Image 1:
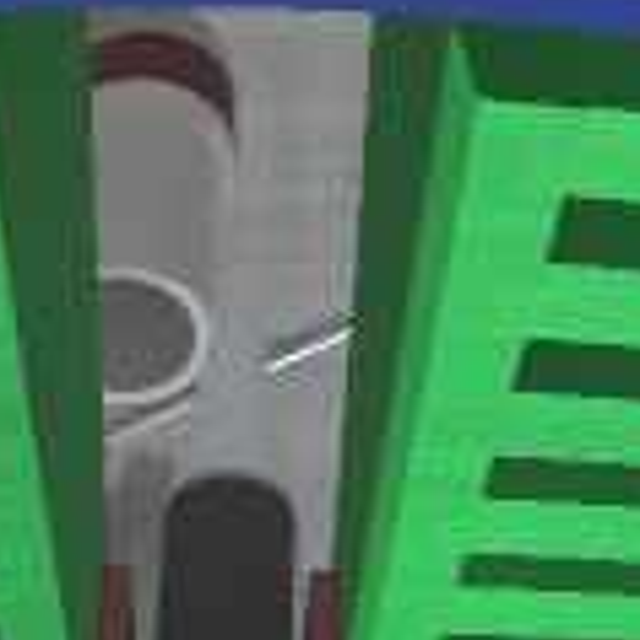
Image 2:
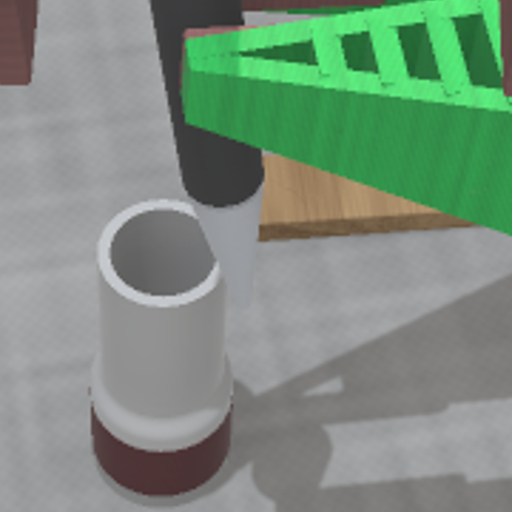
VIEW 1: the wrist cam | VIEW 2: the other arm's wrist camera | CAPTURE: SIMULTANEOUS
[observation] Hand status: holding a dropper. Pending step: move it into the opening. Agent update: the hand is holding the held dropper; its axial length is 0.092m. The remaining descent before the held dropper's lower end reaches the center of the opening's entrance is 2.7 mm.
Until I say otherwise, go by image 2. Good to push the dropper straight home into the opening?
Not yet. Swing the dropper's tail end 7 degrees right, pivoting on its tip. Move the dropper 12.5 mm left and 11.0 mm to the far side. Then guide it straight in.
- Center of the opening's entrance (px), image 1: [120, 336]
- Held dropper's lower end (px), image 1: [239, 276]
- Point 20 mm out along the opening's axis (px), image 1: [106, 462]
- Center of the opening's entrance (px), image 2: [163, 251]
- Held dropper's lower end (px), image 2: [243, 303]
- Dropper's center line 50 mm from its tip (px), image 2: [209, 85]
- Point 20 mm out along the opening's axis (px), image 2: [164, 170]
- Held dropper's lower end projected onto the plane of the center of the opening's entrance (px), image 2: [242, 313]
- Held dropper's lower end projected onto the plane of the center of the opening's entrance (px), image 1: [239, 261]
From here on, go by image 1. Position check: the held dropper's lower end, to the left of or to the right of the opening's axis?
Right
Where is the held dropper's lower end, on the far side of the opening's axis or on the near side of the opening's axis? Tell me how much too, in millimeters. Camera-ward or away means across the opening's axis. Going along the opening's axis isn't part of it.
Near side, 11.4 mm
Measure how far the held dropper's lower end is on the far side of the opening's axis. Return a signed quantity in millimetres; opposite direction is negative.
-11.4
